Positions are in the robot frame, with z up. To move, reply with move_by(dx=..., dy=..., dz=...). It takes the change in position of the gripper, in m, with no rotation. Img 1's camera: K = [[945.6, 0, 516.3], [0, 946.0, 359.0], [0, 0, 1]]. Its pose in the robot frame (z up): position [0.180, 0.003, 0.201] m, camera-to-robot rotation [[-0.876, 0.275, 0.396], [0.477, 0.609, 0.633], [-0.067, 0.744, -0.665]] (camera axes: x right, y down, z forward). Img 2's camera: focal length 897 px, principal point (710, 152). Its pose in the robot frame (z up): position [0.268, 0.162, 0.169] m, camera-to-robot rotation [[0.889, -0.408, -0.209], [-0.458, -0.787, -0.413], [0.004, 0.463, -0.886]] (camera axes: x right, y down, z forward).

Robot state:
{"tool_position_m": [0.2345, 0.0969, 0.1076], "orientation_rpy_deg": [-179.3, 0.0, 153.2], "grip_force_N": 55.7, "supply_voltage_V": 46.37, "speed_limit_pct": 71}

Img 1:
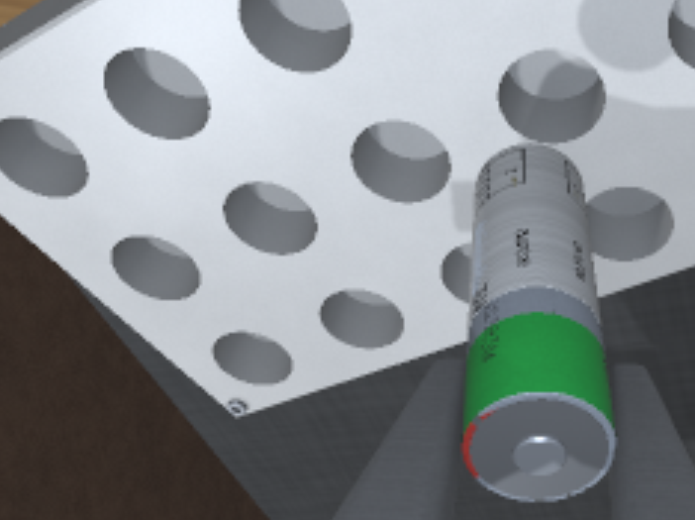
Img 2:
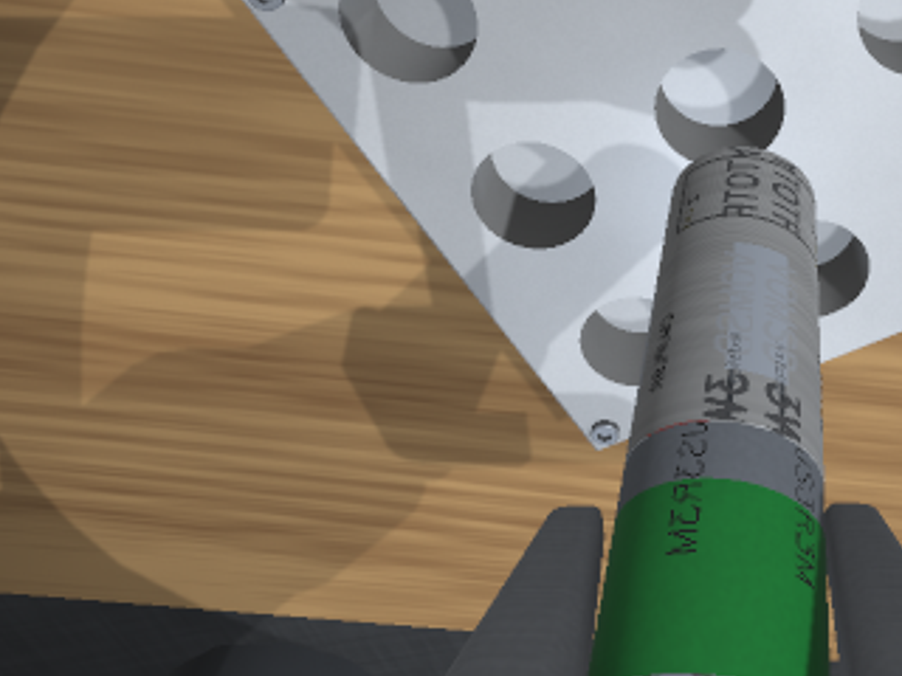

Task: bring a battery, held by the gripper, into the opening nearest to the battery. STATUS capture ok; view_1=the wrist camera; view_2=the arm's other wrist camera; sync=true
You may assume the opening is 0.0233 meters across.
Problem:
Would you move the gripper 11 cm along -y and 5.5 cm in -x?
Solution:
move_by(dx=-0.0550, dy=-0.1100, dz=0.0000)
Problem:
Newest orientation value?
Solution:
[-179.3, 0.0, 153.2]
